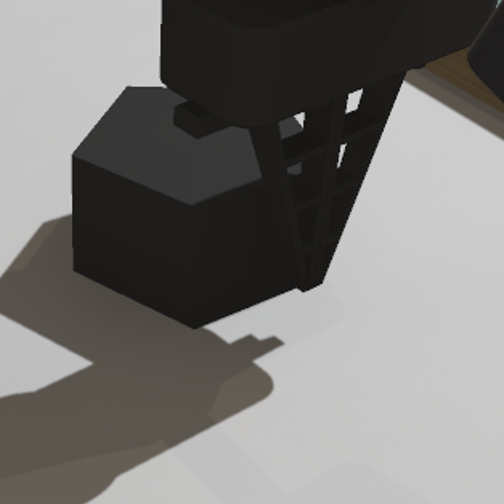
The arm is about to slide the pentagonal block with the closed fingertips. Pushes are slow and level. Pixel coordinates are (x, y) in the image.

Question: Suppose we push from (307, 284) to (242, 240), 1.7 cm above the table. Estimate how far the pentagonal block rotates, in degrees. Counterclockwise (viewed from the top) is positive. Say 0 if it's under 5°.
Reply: 0
